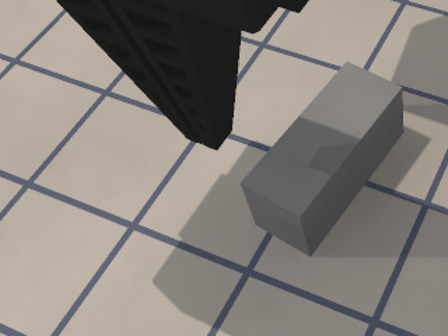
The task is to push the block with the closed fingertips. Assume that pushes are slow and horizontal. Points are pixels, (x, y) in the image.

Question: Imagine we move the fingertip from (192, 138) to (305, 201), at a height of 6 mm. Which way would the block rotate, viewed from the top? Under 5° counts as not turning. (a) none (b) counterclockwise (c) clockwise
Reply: b
